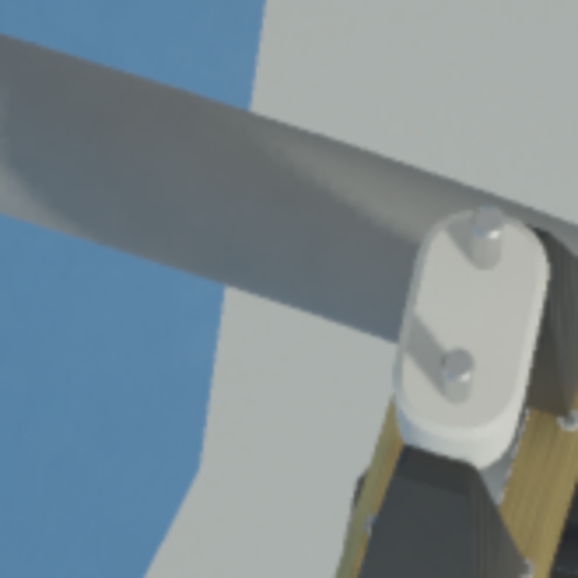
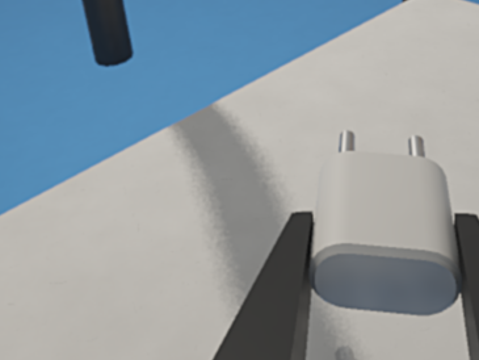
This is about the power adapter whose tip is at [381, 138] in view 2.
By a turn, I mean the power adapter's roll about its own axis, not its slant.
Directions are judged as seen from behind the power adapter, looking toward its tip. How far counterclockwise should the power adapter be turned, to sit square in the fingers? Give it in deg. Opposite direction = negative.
5
